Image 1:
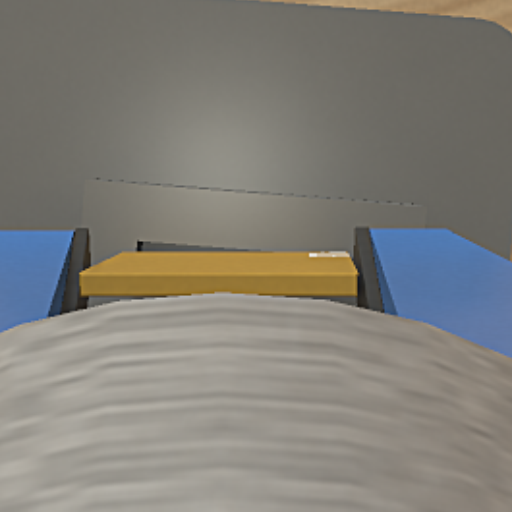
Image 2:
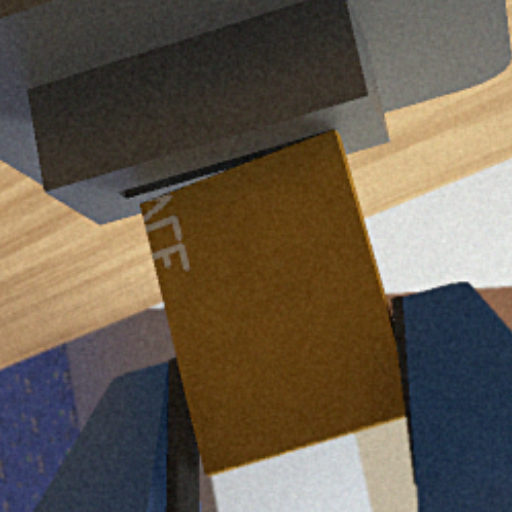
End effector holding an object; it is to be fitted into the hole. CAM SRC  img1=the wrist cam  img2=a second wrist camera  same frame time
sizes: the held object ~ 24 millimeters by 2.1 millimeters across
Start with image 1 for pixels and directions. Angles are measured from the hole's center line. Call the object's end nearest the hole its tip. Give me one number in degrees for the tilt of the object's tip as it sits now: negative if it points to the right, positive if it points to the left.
-3°
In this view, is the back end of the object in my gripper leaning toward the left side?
Yes
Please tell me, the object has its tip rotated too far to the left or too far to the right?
Too far to the right.
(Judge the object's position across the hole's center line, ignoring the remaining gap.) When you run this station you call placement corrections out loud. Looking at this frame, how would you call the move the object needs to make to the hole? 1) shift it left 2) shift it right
2
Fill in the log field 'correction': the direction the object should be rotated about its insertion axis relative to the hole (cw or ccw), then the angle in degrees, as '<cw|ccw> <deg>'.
cw 5
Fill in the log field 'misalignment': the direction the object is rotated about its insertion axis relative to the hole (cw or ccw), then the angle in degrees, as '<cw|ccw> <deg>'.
ccw 5
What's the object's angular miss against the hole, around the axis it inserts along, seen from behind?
5 degrees counterclockwise
